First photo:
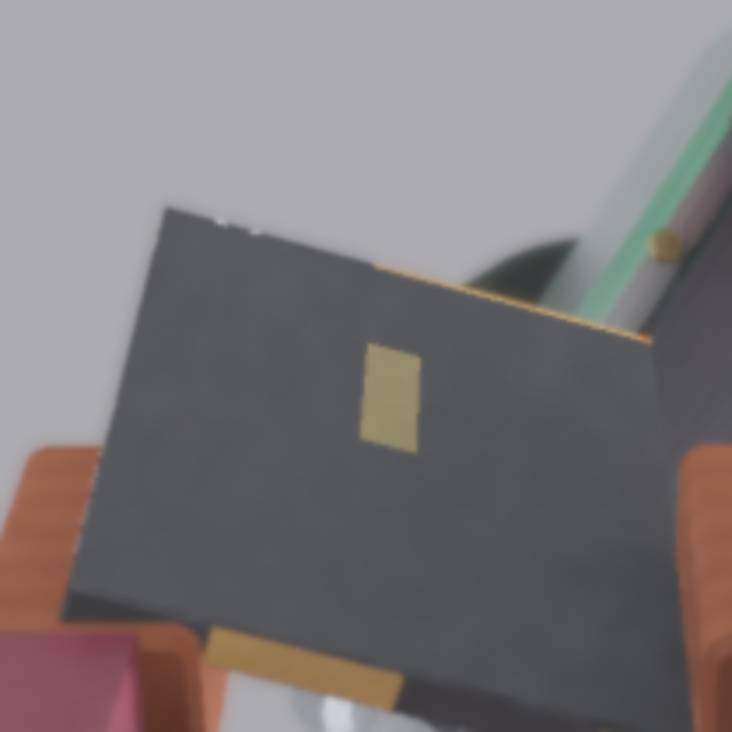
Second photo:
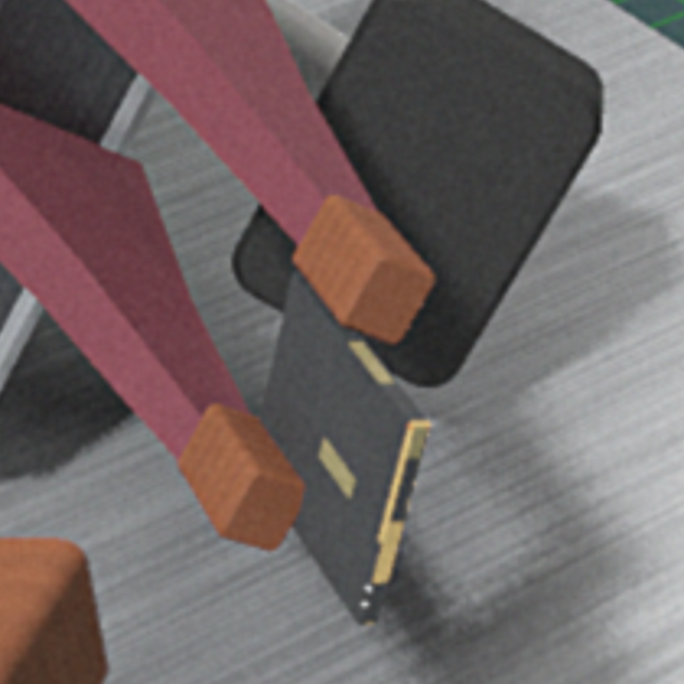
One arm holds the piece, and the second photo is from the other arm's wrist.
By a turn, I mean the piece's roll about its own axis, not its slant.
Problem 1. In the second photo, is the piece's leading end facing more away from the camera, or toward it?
Toward
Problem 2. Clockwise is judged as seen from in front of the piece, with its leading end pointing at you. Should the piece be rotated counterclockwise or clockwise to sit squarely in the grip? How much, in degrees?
Clockwise, 18.0°
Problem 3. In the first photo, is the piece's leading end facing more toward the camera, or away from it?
Away
